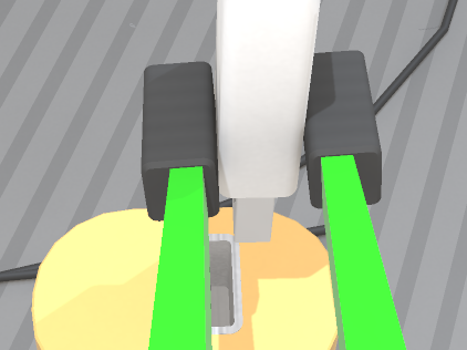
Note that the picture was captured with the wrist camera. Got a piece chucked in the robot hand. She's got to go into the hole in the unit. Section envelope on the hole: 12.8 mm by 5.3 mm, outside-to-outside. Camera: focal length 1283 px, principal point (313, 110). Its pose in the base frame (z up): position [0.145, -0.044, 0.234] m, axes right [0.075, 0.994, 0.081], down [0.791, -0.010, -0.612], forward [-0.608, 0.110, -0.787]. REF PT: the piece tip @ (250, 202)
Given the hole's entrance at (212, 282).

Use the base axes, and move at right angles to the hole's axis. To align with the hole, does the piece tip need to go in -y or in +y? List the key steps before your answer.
Move right ≈ -4.2 mm, along [0.08, 1.00, 0.00]
Move away from the camera ≈ -5.3 mm, along [-1.00, 0.08, 0.00]
y: -4.2 × 1.0 + -5.3 × 0.08 = -4.6 mm
=> -y

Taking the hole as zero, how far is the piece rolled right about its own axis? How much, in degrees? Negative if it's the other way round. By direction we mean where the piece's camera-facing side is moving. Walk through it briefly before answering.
Across its leading end, its midline runs from (232, 202) to (268, 202)
Matched to the hole, that would run from (232, 202) to (268, 202)
So it's rolled about 0°
=> 0

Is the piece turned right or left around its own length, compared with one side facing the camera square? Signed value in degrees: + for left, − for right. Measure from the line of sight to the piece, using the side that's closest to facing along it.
-6

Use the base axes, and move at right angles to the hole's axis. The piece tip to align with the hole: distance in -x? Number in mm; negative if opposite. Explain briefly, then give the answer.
Move right ≈ -4.2 mm, along [0.08, 1.00, 0.00]
Move away from the camera ≈ -5.3 mm, along [-1.00, 0.08, 0.00]
x: -4.2 × 0.08 + -5.3 × -1.0 = 5.0 mm
=> -5.0

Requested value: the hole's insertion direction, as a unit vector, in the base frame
[0.00, 0.00, -1.00]

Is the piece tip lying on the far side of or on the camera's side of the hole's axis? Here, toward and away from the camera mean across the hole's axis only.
Far side

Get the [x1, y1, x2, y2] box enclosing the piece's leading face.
[230, 163, 270, 243]

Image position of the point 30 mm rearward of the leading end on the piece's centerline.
(262, 47)

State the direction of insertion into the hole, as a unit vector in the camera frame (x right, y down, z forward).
[-0.08, 0.61, 0.79]

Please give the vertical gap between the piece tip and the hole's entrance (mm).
11.3 mm

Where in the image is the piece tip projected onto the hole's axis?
(214, 236)

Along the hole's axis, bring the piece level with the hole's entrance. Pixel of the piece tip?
(246, 249)

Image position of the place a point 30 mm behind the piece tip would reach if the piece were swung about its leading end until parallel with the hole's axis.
(262, 47)
